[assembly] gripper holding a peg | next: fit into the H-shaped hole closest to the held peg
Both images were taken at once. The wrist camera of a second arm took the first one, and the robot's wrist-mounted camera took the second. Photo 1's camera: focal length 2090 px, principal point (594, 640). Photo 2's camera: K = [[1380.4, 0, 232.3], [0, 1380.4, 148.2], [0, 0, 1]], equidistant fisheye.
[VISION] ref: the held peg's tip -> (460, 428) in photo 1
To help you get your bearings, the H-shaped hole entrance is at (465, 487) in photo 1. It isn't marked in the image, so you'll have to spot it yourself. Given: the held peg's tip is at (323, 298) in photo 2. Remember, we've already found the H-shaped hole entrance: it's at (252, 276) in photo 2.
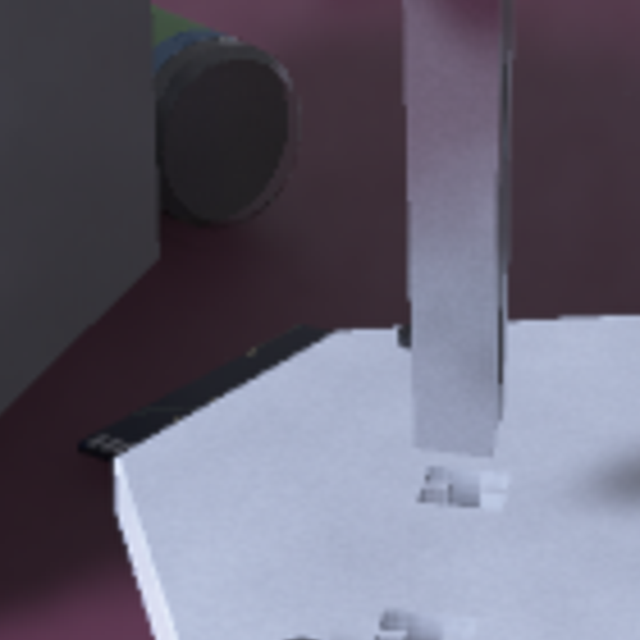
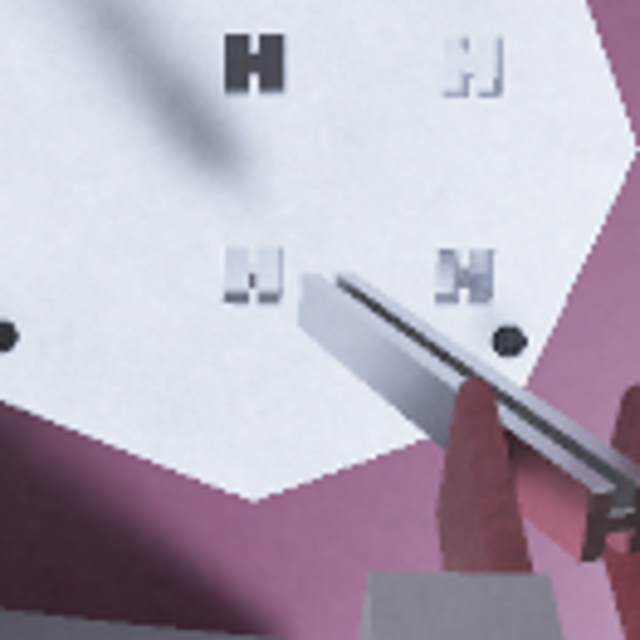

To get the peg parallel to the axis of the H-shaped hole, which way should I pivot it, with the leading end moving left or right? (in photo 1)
left
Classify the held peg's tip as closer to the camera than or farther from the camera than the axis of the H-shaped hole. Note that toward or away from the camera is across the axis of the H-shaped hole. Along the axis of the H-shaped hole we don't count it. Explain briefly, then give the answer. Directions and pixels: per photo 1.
Photo 1: leading end at (460, 428), H-shaped hole at (465, 487)
Photo 2: leading end at (323, 298), H-shaped hole at (252, 276)
Let g be the gap along the axis, d the offset away from photo 1's camera, and s the offset to the right in photo 1
s ≈ -0.8 mm
In photo 1 it looks 5.5 mm out along the axis: 0.9 g + 0.44 d = 5.5
In photo 2 it looks 9.6 mm across the axis (right is positive): -0.99 d - 0.1 s = 9.6
Solving: g = 10.8 mm, d = -9.6 mm
Answer: closer
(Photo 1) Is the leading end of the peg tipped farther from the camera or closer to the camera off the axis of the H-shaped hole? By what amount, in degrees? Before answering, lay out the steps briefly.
If it were straight, the peg would be seen about 65° from end-on
It's seen about 46° from end-on
Its back end leans 65 - 46 = 19° closer to the camera, so its leading end points farther from the camera
Answer: farther, 19°
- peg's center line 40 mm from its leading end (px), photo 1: (460, 62)
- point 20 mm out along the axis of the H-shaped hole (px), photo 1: (474, 299)
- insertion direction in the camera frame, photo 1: [-0.08, 0.86, 0.50]
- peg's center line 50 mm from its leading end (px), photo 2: (506, 436)
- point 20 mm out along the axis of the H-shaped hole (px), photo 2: (252, 320)
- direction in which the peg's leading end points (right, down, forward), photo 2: [-0.32, -0.19, 0.93]
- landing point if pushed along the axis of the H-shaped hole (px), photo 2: (320, 275)
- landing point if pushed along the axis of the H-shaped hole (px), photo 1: (455, 531)
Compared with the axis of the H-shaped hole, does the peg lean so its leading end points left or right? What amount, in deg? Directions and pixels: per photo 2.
left, 19°
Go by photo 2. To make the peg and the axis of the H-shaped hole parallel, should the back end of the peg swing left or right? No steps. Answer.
left
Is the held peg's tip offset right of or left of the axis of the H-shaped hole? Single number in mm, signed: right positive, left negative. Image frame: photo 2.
+9.6
